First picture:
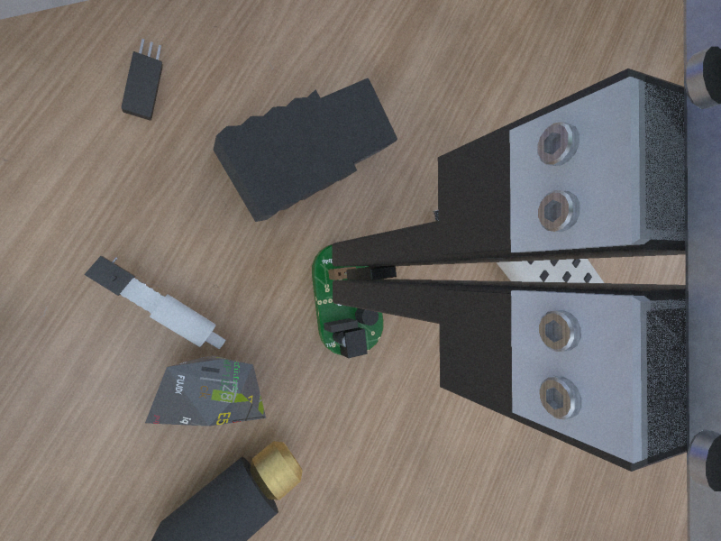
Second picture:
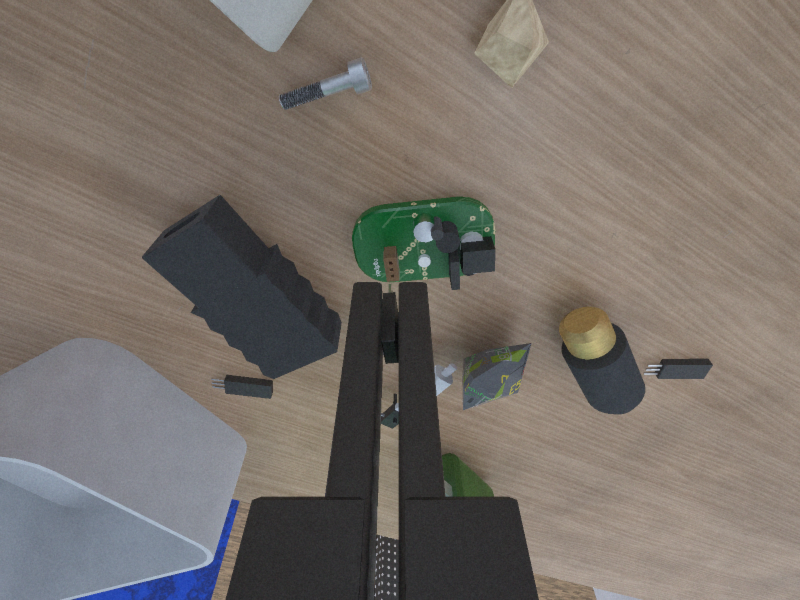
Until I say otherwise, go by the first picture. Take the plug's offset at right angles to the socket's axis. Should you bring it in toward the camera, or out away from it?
Out away from it
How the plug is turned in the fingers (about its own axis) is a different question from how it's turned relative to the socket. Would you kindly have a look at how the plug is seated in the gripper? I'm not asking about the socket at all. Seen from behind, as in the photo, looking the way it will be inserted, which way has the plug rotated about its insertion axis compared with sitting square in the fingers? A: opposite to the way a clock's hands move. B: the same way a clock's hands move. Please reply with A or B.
A
